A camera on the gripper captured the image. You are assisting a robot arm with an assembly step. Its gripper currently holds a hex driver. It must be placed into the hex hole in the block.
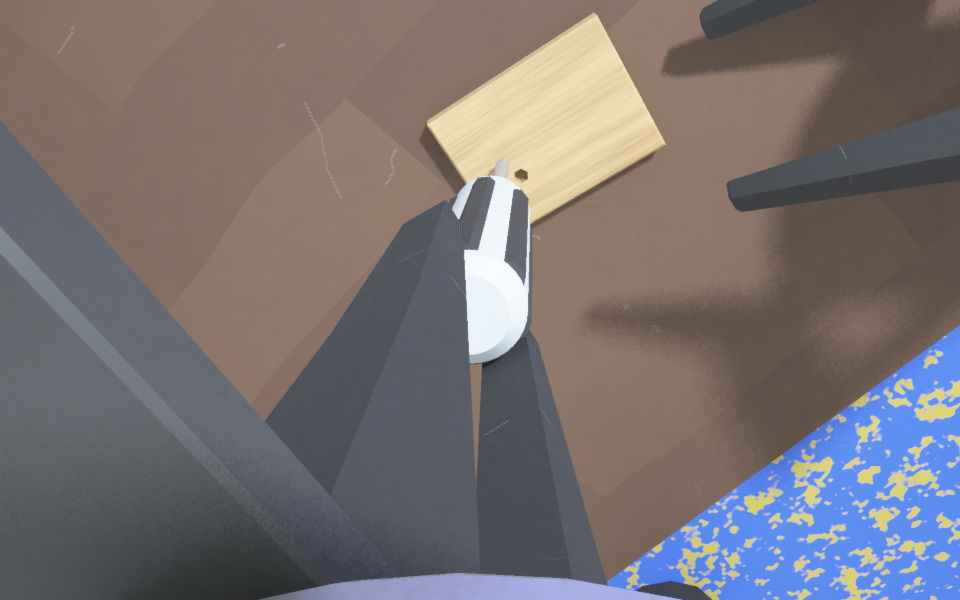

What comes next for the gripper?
Swing the hex driver's tail end 3° right and 8° away from the camera, pivoting on its tip. Move the hex driver 6.0 mm right and 6.4 mm away from the camera. Then push it straight in.
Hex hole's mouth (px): (521,175)
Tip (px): (502,165)
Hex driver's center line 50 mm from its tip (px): (496,193)
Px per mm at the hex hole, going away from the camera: 2.6
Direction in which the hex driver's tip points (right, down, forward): [0.07, -0.33, 0.94]
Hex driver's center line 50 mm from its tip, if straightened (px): (508,214)
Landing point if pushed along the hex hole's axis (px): (502,161)
